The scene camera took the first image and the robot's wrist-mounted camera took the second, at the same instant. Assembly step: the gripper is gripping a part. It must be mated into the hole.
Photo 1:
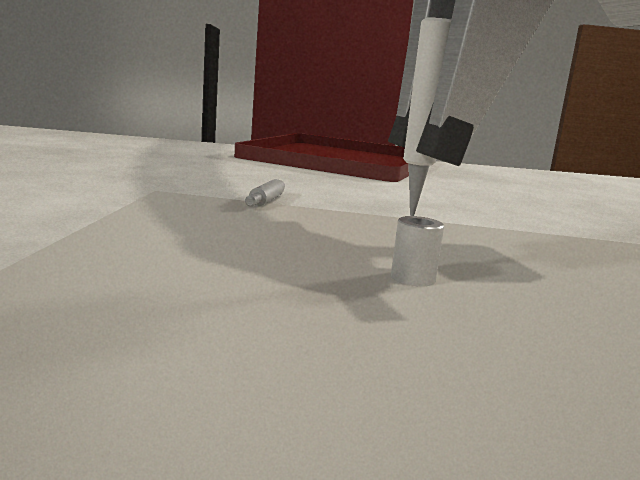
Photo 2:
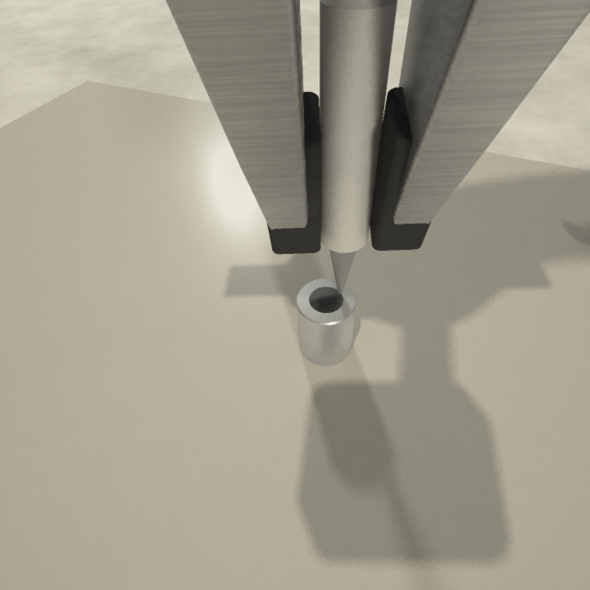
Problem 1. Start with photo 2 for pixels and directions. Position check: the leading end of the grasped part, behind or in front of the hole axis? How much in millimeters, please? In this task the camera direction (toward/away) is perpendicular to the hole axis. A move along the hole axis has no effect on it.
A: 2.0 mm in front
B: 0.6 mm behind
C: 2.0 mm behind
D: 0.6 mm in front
C
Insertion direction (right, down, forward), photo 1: [-0.09, 0.96, 0.27]
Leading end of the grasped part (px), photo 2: x=340, y=291
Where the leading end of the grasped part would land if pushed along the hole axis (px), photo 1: x=411, y=218
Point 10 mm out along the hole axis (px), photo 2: x=326, y=273
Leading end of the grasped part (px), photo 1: x=412, y=215
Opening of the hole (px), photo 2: x=326, y=299
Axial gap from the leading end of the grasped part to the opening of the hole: 1.1 mm
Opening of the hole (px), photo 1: x=421, y=221
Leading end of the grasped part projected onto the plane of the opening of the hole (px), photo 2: x=340, y=294
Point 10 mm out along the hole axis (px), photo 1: x=425, y=193
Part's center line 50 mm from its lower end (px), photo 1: x=432, y=68
